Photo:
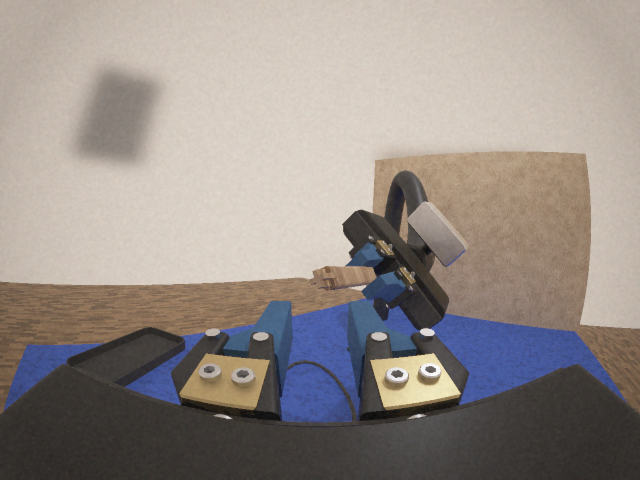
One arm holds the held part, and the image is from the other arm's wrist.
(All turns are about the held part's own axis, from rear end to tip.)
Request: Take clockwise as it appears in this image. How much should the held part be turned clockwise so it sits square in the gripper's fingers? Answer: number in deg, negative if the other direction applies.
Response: -16.3
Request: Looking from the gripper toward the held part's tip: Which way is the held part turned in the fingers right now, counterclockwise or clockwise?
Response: counterclockwise
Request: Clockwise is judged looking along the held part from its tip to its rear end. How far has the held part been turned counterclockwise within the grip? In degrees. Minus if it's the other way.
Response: -16.3
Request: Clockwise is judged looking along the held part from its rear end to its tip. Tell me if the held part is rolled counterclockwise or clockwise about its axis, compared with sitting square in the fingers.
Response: counterclockwise
